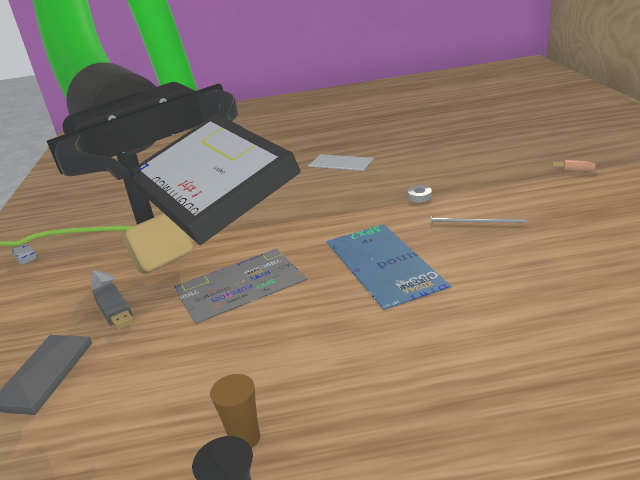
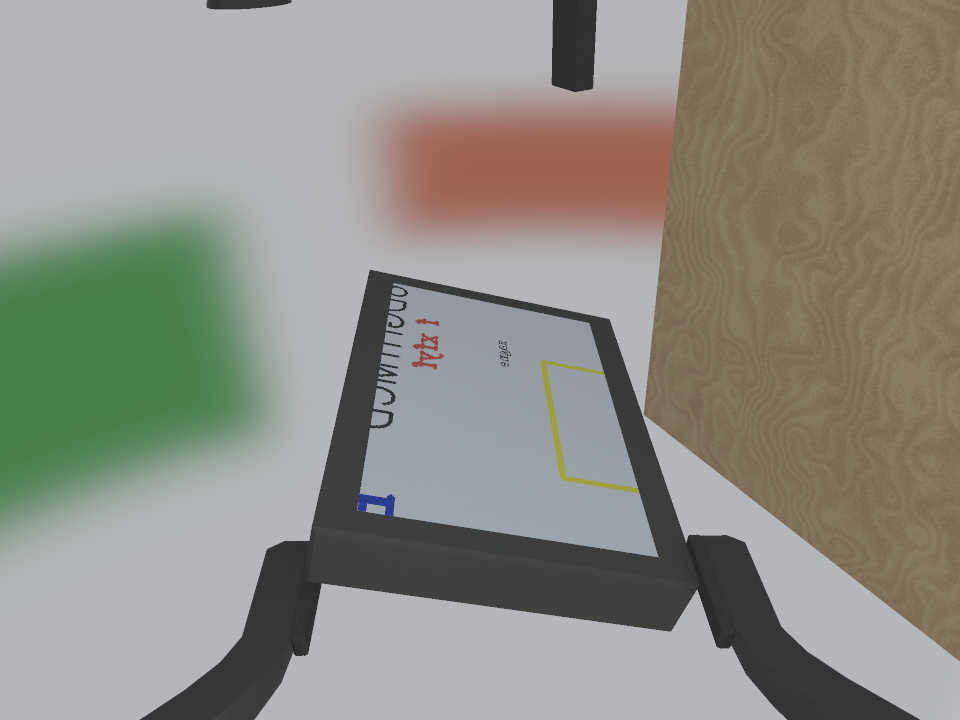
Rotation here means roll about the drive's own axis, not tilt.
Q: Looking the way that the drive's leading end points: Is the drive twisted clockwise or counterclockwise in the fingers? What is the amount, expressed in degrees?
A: Clockwise, 13°

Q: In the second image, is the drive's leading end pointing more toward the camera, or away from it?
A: Away
